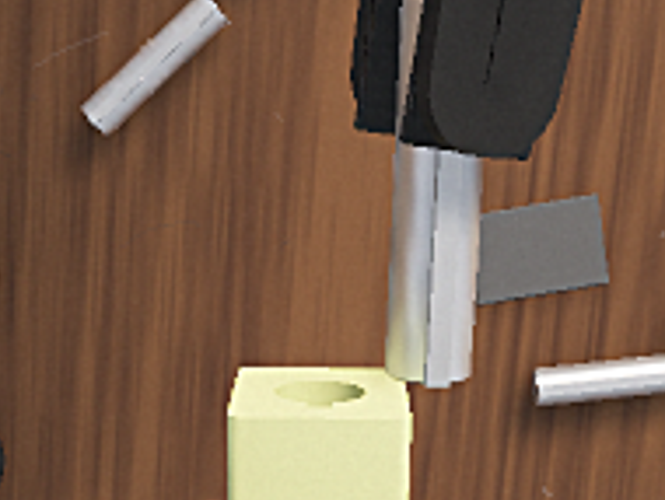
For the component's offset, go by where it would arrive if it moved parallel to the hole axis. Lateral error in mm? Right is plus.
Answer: 13 mm
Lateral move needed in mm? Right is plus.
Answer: -13 mm
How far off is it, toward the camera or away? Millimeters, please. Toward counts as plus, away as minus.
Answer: -9 mm
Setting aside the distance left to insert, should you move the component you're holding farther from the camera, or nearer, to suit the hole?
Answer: Nearer
